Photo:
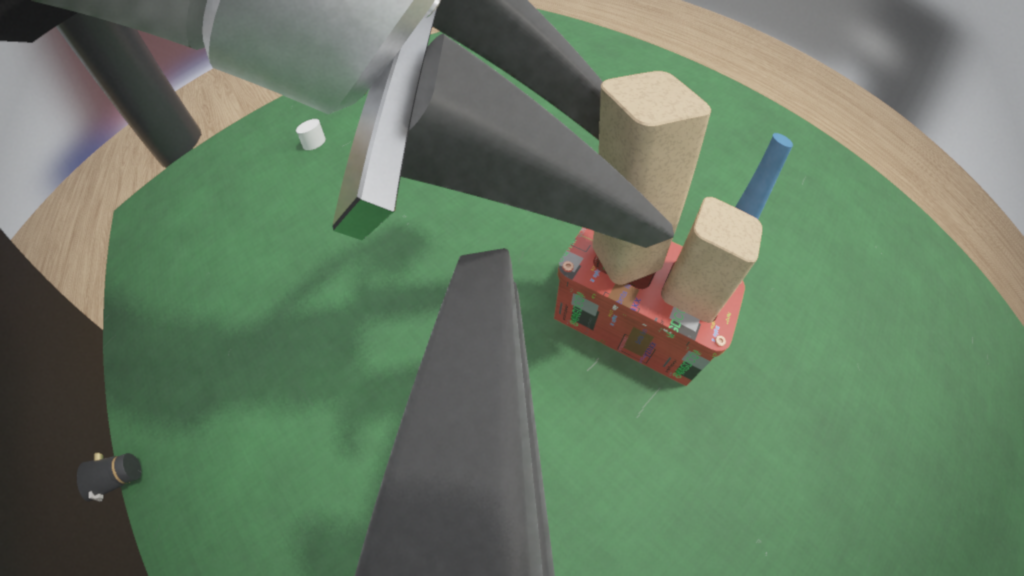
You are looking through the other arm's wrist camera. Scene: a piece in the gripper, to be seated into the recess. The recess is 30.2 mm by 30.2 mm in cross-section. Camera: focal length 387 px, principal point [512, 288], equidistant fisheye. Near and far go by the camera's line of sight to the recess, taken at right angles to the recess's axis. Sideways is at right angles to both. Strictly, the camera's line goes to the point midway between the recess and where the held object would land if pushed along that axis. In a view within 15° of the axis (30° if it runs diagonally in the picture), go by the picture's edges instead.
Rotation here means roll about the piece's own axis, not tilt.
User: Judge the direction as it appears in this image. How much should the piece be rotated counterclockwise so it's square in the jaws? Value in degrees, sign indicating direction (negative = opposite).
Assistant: -19

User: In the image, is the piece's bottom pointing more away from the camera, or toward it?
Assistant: away
